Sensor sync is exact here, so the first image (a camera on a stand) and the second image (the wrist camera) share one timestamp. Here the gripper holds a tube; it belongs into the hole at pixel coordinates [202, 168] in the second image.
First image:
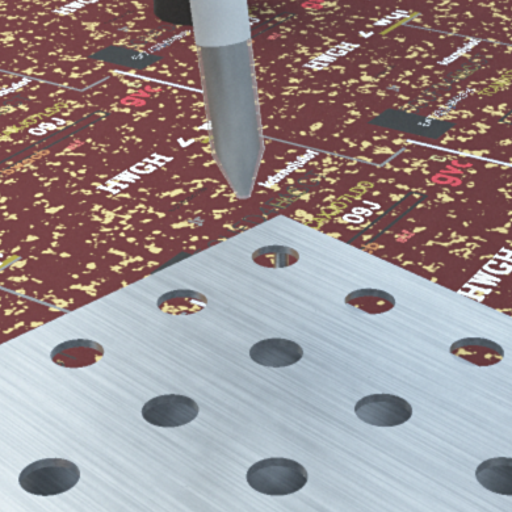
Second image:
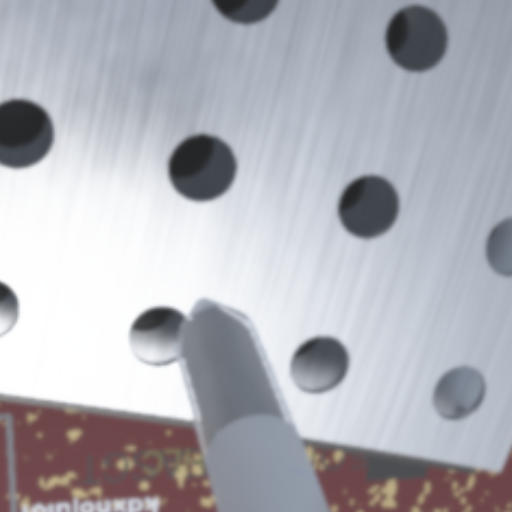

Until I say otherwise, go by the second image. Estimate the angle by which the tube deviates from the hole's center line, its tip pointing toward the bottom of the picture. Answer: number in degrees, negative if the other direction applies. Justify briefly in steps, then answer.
Tip at (203, 305)
50 mm back along its center line: (262, 480)
If it were straight, that would be at (278, 435)
The difference has a component of 47.2 px toward the bottom of the picture
At about 6.31 px/mm, that's 47.2 / 6.31 = 7.5 mm
Its rear end leans asin(7.5 / 50) = 9° that way, so its tip points toward the top of the picture
=> -9
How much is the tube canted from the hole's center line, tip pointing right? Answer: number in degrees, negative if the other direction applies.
1
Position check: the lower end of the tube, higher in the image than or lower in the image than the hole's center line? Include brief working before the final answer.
Tip at (203, 305), hole at (202, 168)
Gap along the axis ≈ 41.2 mm
Pushed straight in, it lands at (162, 239)
Its miss has a component of 71.6 px toward the bottom of the picture
Scale that way ≈ 4.44 px/mm
Offset = 71.6 / 4.44 = 16.1 mm
=> Lower
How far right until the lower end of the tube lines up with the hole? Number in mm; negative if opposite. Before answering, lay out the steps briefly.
Tip at (203, 305), hole at (202, 168)
Gap along the axis ≈ 41.2 mm
Pushed straight in, it lands at (162, 239)
Its miss has a component of 35.8 px left
Scale that way ≈ 4.53 px/mm
Offset = 35.8 / 4.53 = 7.9 mm
=> 7.9
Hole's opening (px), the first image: (276, 352)
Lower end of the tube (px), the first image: (243, 196)
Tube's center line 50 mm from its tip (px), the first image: (220, 17)
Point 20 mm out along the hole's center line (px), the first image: (275, 291)
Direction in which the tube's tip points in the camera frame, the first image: [0.12, 0.90, 0.42]
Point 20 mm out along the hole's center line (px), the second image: (224, 191)
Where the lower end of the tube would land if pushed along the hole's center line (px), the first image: (246, 323)
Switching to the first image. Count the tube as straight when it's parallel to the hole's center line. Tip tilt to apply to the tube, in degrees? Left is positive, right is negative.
+6°
